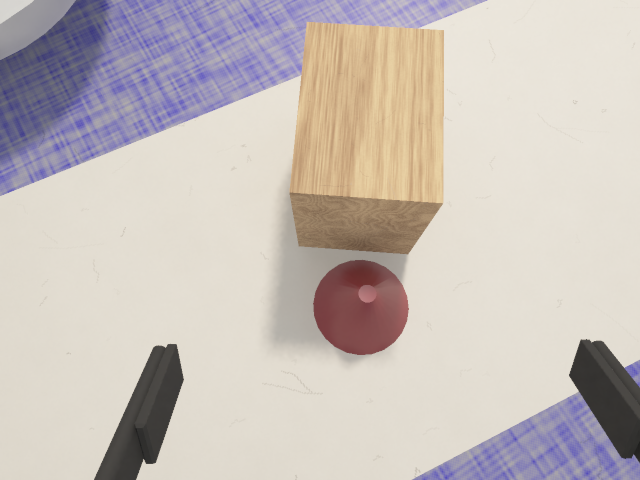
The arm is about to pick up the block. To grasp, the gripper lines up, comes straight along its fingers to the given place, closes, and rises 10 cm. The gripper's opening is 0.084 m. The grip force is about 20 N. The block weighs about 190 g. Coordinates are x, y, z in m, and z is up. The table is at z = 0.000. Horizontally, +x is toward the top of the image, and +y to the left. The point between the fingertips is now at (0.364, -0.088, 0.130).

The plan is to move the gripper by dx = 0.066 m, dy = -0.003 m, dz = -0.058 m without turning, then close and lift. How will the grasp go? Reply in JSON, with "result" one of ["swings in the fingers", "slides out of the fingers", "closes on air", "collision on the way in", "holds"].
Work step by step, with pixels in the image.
Open fingertips: (247, 183) and (473, 180)
Their height above the table: 0.071 m
Way in: clear.
The fingers overlap it by 0.007 m from their tips.
Width at the pads: 0.056 m
Once gripped, the pads press on it about 5° from head-on.
Weight: about 190 g
Center of mass: (363, 150)
The pads can hold that.
Answer: {"result": "holds"}
